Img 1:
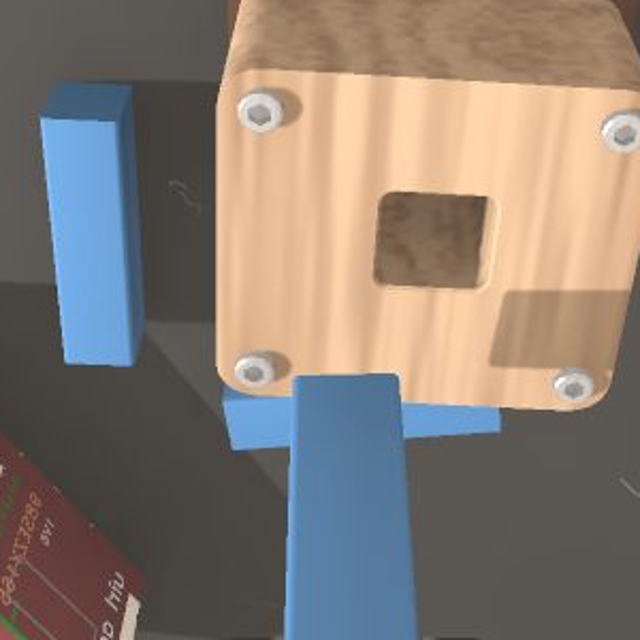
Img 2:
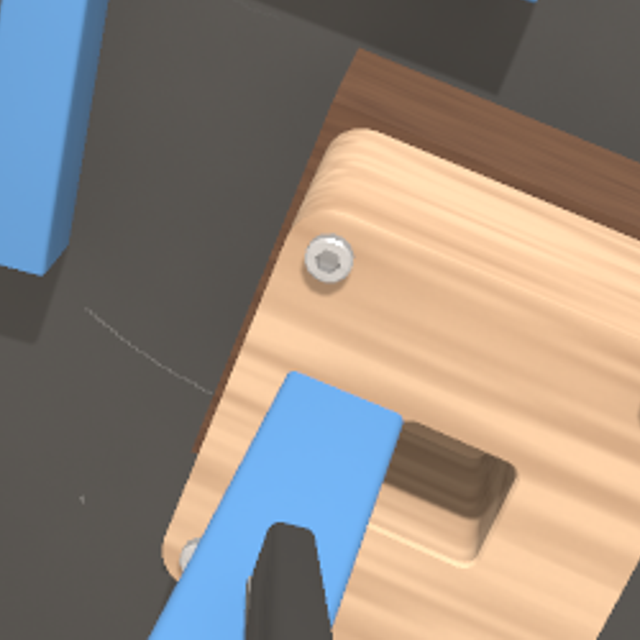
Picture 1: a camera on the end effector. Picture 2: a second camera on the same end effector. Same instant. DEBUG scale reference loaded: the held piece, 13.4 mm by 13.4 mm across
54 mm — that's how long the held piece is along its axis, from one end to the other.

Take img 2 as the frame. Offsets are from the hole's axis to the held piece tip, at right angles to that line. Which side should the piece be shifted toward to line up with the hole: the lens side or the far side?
the far side
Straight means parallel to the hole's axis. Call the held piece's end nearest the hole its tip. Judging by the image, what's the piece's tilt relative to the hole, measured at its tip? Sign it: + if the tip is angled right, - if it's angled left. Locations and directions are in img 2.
4°
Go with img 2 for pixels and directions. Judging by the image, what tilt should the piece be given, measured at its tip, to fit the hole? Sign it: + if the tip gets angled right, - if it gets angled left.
-4°
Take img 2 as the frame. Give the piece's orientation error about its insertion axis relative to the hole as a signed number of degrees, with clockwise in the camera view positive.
-4°
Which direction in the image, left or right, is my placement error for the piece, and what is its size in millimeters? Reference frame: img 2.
Left, 13.1 mm
